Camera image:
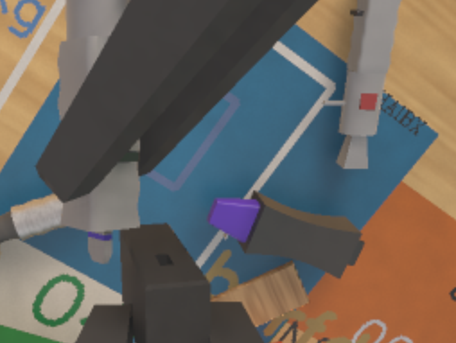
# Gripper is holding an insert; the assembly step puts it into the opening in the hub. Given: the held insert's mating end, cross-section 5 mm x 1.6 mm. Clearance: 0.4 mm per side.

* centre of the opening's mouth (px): (164, 259)
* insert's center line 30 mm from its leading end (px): (98, 73)
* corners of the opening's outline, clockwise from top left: (154, 254), (167, 253), (174, 264), (160, 265)
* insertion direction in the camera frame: [0.03, 0.97, 0.25]
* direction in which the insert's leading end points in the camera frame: [0.00, 0.99, 0.13]
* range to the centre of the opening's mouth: 10.7 cm
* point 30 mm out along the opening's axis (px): (159, 73)

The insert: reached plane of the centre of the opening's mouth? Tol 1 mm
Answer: yes
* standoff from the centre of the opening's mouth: 0.3 mm
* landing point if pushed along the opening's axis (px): (100, 263)
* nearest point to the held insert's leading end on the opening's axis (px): (164, 257)

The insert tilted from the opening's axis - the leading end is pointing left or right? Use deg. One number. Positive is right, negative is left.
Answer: -2.0

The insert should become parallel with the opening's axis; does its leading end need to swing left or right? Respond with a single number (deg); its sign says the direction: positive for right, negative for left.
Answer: 2.0

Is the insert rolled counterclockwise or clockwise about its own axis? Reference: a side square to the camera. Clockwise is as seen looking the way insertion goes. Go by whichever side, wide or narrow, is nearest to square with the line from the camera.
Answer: counterclockwise

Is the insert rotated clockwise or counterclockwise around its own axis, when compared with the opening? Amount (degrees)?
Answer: counterclockwise, 27.3°

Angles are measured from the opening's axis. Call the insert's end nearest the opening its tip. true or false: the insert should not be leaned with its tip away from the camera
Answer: false

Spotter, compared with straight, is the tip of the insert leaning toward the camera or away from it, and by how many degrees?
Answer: Toward the camera, 7.0°

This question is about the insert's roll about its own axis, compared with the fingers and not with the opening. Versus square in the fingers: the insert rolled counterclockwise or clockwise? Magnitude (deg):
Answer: clockwise, 24.1°

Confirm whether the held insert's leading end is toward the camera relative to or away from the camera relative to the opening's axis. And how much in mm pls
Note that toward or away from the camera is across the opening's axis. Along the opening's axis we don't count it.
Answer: toward, 0.7 mm
